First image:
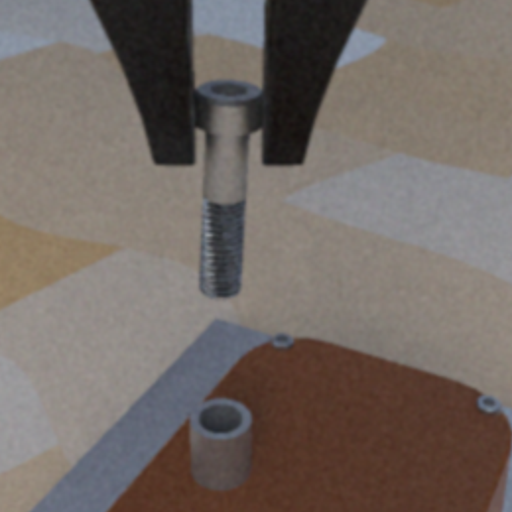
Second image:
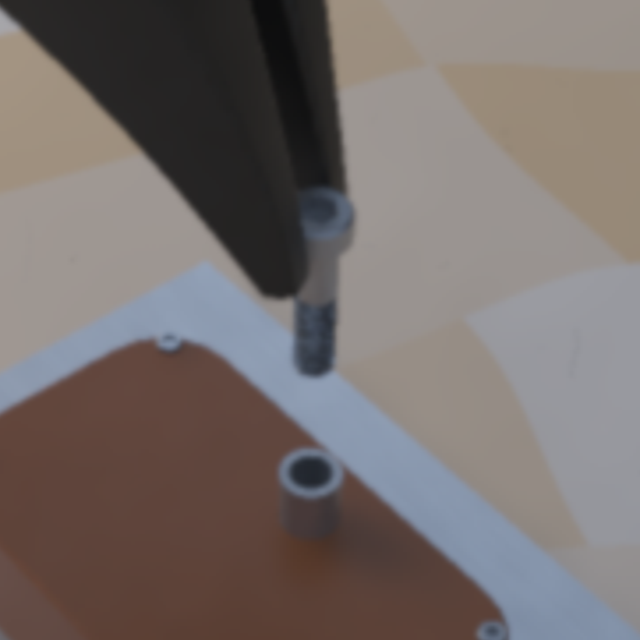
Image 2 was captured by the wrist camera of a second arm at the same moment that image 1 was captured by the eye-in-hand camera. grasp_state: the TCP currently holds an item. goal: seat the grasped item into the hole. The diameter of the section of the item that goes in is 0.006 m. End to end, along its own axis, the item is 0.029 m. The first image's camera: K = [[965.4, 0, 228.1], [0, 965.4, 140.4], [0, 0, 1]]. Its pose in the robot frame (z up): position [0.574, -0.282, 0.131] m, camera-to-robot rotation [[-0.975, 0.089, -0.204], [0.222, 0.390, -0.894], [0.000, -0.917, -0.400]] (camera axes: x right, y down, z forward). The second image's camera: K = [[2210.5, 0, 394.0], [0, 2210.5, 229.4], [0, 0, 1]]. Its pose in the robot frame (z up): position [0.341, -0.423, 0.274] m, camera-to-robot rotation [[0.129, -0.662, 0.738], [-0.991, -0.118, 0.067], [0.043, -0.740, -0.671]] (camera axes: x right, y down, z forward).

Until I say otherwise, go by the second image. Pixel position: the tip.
(313, 363)
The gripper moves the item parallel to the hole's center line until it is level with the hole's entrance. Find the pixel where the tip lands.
(310, 472)
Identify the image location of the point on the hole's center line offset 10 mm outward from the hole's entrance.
(312, 424)
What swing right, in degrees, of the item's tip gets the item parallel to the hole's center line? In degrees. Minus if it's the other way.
0
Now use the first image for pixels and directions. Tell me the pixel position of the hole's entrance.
(220, 418)
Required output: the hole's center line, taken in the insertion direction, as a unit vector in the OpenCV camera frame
[0.00, 0.92, 0.40]
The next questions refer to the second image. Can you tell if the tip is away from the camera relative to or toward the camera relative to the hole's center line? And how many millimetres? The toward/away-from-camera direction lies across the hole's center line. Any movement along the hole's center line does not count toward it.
0.0 mm
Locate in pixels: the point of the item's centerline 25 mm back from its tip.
(318, 233)
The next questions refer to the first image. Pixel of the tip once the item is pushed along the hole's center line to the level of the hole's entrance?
(220, 418)
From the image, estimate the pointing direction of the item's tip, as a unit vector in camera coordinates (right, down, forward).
[-0.04, 0.93, 0.38]
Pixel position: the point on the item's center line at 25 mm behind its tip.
(228, 121)
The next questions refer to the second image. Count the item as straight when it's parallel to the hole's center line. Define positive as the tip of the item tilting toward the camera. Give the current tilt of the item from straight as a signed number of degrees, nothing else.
-3
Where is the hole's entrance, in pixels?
(310, 472)
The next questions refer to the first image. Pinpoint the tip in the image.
(220, 289)
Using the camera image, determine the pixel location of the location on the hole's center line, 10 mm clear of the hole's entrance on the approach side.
(220, 362)
